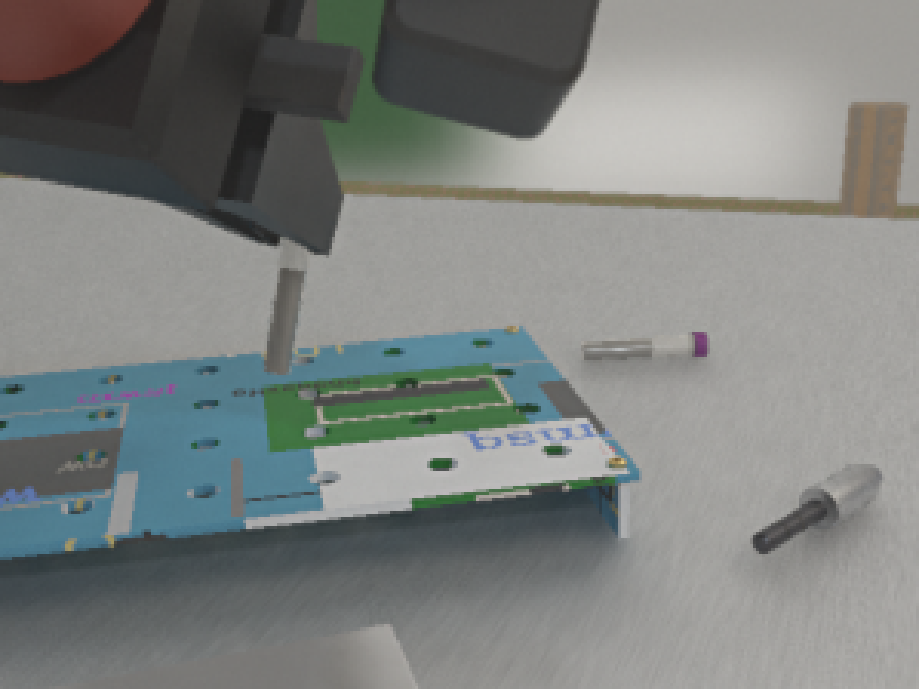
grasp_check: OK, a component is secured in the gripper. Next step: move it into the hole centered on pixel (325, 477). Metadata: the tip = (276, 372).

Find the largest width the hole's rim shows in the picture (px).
31 px
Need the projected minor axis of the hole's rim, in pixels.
13 px
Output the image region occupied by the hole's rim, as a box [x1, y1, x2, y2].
[309, 470, 340, 484]
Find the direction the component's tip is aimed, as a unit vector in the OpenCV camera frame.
[-0.19, 0.96, 0.19]
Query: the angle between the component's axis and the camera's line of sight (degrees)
79°
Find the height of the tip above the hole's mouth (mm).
31.4 mm
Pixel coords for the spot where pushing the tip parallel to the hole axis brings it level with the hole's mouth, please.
(286, 473)
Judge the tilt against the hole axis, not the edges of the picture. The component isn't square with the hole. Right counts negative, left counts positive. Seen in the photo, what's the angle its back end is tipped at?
-15°
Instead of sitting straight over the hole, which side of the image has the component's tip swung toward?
Left
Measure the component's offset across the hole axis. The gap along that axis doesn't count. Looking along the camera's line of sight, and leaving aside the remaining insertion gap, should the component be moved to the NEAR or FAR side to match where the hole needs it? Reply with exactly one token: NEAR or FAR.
NEAR
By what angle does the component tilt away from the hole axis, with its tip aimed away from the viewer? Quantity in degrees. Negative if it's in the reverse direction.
-9
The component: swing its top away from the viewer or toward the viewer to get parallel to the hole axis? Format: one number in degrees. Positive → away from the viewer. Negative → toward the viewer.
-9
